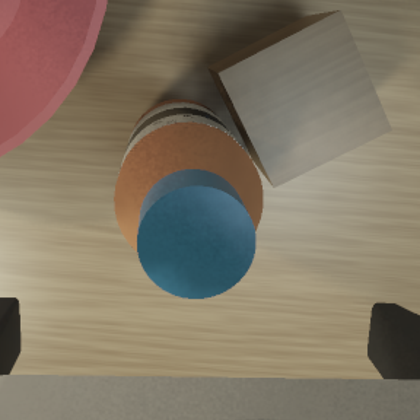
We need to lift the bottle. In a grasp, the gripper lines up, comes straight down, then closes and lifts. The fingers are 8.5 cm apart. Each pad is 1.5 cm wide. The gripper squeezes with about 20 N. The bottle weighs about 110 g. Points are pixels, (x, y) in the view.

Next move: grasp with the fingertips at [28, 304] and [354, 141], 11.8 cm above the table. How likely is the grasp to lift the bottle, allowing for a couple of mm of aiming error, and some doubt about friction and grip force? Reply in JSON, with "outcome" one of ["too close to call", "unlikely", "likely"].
{"outcome": "too close to call"}
